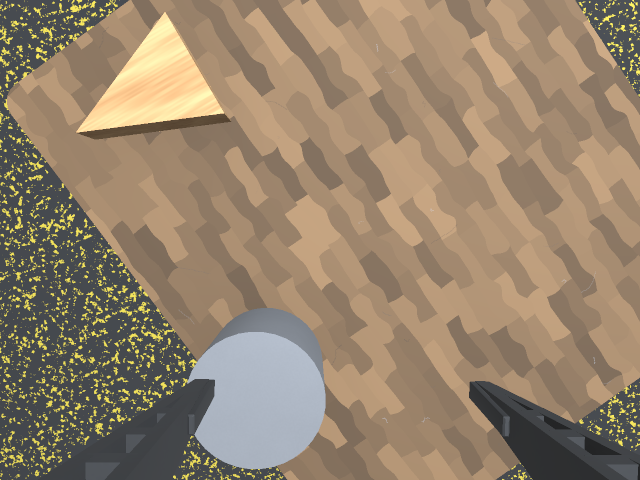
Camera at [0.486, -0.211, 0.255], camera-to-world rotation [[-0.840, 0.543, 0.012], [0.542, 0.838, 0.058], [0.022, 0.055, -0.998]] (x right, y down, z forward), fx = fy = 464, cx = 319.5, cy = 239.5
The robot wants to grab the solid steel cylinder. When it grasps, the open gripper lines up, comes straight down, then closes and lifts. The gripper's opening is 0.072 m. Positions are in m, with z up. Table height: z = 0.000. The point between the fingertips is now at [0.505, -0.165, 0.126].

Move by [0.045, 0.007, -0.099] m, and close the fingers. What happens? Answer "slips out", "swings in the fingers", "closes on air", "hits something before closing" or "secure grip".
secure grip

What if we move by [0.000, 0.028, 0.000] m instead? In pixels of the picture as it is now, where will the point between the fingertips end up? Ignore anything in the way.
[396, 469]

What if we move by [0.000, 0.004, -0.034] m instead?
[342, 361]

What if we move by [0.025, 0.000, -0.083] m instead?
[284, 350]

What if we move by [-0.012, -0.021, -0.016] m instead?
[333, 294]

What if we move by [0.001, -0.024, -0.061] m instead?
[299, 285]

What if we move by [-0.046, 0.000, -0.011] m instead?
[466, 293]

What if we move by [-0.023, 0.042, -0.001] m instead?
[488, 464]
